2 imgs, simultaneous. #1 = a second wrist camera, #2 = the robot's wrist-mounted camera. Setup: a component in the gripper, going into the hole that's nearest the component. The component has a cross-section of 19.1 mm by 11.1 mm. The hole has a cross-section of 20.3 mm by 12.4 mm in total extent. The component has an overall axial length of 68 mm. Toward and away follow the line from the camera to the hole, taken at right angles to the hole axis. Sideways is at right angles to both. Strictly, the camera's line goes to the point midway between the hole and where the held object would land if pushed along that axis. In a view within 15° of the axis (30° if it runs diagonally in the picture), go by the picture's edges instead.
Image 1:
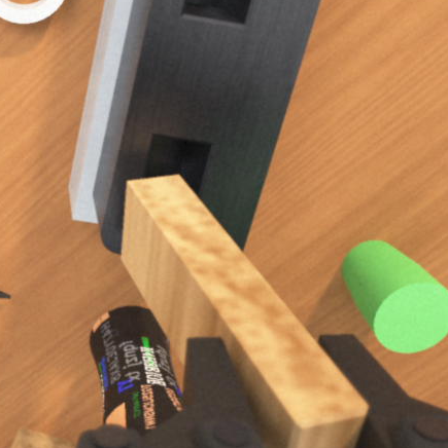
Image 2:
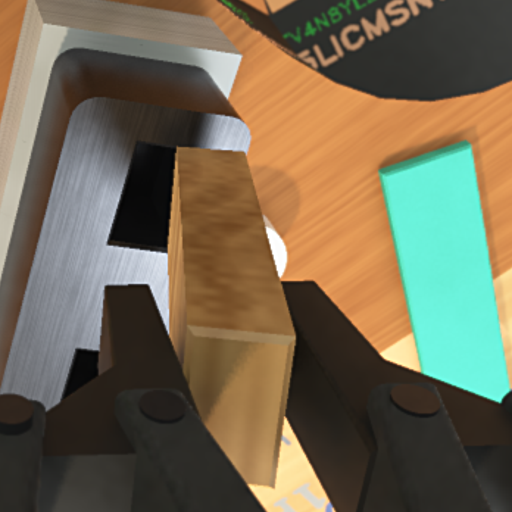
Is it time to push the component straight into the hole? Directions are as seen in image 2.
No. Tilt the component's rear end 7.6° right and 14.1° to the far side, pivoting on its leading end. Twist it 10.3° clockwise, as seen from its rear end. Shift the component 7.2 mm left. Then slide it straight in.

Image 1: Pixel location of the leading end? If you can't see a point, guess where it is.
x=147, y=216

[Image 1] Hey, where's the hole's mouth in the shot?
x=172, y=186

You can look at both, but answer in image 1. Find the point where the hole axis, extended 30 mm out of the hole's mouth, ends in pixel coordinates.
x=200, y=246

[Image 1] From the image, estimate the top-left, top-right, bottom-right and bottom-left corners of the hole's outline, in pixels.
x=155, y=137, x=212, y=146, x=188, y=232, x=134, y=224

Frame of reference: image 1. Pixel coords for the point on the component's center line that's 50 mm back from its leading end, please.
x=260, y=379

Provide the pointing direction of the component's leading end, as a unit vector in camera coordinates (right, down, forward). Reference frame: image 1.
[-0.26, -0.55, 0.80]

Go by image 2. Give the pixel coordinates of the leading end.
x=205, y=200

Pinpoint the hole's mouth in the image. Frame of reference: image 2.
x=157, y=199

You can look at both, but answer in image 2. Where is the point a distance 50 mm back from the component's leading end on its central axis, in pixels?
x=222, y=336

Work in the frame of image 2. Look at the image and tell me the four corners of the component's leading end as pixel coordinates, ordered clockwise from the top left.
x=180, y=149, x=239, y=153, x=228, y=249, x=172, y=244

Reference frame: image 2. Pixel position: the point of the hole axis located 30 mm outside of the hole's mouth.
x=201, y=294

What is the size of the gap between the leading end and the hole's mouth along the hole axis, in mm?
7.3 mm

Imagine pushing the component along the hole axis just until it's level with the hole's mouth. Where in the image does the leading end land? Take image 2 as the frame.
x=194, y=180

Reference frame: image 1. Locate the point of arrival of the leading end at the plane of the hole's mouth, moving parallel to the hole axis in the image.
x=143, y=202
